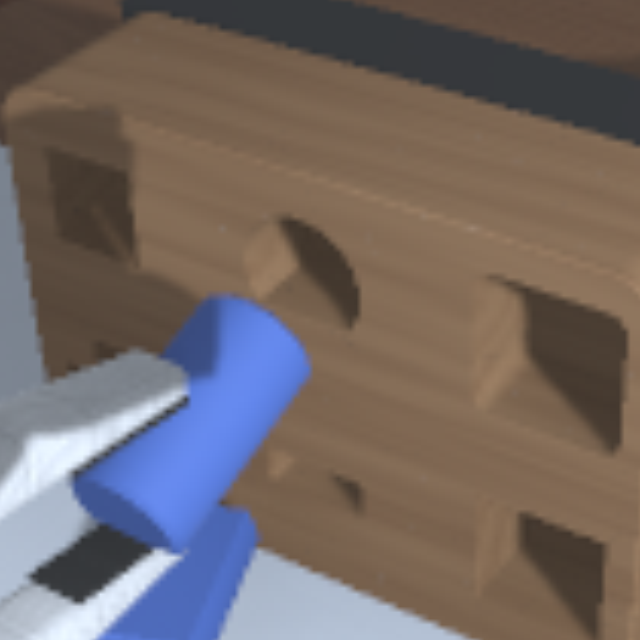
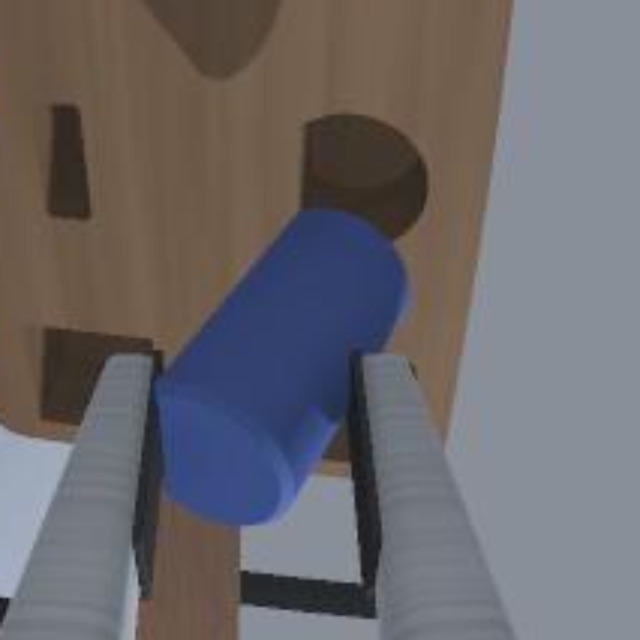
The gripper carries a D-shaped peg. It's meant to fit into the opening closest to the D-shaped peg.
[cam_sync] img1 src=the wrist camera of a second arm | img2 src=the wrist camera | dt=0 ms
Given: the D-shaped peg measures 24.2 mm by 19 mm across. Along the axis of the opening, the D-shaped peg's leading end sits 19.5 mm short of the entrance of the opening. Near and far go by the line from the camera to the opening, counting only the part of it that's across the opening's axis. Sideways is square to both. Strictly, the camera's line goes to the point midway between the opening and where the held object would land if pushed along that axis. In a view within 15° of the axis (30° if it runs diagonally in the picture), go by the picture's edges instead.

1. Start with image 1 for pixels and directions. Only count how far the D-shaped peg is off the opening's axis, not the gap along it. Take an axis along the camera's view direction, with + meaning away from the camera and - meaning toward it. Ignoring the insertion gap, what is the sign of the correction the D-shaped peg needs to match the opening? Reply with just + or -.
+
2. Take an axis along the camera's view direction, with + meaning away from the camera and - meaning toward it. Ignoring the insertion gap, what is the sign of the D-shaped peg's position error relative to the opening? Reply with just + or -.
-
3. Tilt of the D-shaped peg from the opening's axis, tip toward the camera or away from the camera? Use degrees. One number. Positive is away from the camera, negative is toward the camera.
-13
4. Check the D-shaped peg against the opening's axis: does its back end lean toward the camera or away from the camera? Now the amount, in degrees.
Away, 13 degrees
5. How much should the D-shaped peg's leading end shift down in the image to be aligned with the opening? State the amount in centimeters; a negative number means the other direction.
-0.3
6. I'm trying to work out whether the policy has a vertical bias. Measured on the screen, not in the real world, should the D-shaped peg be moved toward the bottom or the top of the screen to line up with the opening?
Top
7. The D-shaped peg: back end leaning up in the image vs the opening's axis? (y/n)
No
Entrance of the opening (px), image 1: [301, 279]
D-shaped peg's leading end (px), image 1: [258, 335]
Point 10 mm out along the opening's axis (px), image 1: [271, 305]
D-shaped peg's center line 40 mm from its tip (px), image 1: [135, 500]
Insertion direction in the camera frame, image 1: [0.51, -0.51, 0.70]
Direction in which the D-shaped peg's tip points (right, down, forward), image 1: [0.49, -0.73, 0.48]
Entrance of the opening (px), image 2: [348, 185]
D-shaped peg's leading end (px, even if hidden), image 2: [339, 271]
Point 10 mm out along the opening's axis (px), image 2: [344, 217]
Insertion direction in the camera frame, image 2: [0.17, -0.53, 0.83]
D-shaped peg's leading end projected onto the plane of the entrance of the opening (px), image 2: [348, 204]
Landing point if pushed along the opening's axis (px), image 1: [317, 284]
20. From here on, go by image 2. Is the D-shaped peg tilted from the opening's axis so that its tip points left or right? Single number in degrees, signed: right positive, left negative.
18
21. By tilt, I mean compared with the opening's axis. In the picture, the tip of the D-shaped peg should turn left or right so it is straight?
left
